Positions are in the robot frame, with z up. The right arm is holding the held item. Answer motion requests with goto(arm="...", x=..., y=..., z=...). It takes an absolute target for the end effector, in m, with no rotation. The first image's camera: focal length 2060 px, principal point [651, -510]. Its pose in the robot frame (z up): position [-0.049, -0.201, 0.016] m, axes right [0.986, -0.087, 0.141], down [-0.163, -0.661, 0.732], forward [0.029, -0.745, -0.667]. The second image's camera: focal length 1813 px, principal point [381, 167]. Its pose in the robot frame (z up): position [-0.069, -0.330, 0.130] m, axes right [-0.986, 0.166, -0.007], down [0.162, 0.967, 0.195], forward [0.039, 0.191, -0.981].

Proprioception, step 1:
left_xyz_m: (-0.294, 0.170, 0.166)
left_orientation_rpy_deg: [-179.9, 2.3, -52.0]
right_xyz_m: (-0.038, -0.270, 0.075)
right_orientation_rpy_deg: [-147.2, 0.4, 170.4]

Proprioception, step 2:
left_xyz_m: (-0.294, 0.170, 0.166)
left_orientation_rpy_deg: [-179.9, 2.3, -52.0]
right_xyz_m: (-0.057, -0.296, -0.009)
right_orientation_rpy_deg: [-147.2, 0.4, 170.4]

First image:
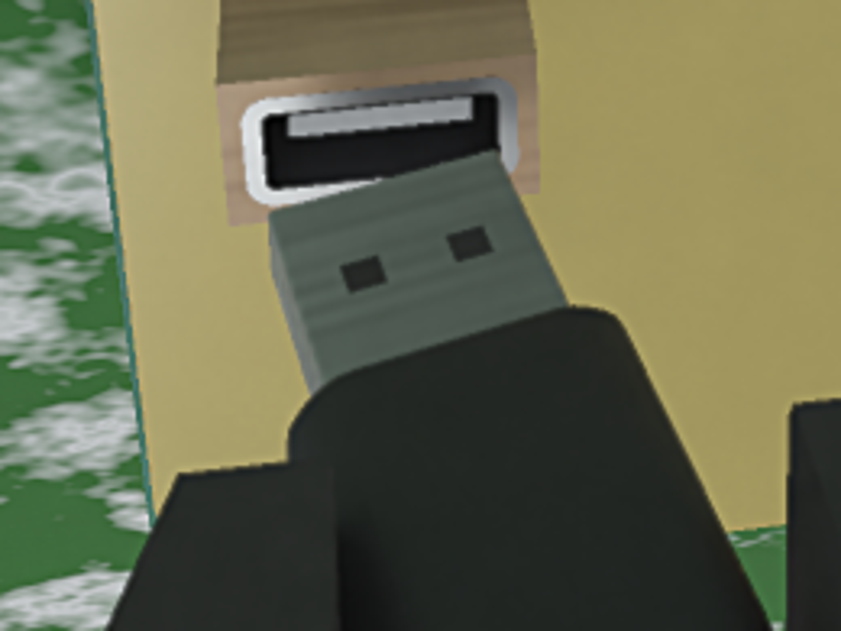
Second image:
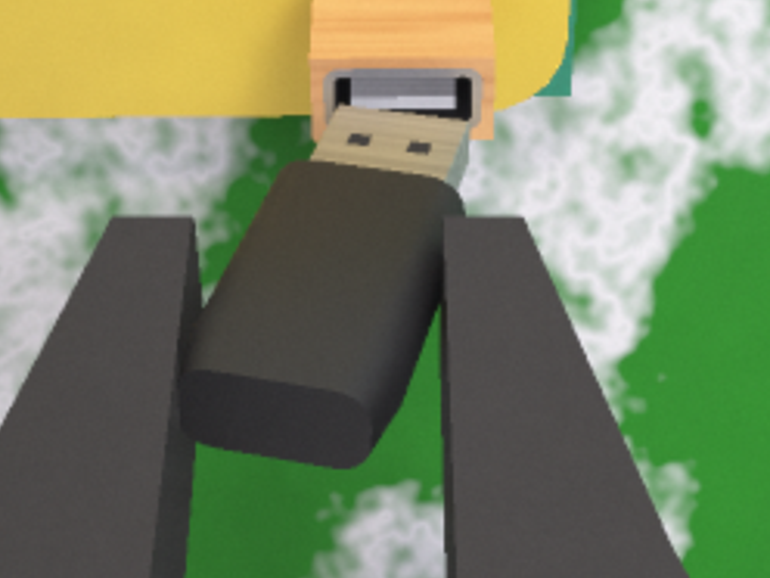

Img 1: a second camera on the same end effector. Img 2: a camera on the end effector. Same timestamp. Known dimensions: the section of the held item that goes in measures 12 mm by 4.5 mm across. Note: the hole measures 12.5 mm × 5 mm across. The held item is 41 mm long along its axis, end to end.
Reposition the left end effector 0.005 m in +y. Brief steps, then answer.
Now at (-0.294, 0.170, 0.166)
Move by (0.000, 0.005, 0.000)
x: -0.294 + 0.000 = -0.294
y: 0.170 + 0.005 = 0.175
z: 0.166 + 0.000 = 0.166
Answer: goto(arm="left", x=-0.294, y=0.175, z=0.166)
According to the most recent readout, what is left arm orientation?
[-179.9, 2.3, -52.0]
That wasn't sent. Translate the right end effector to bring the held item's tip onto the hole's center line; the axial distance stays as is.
goto(arm="right", x=-0.057, y=-0.296, z=-0.009)
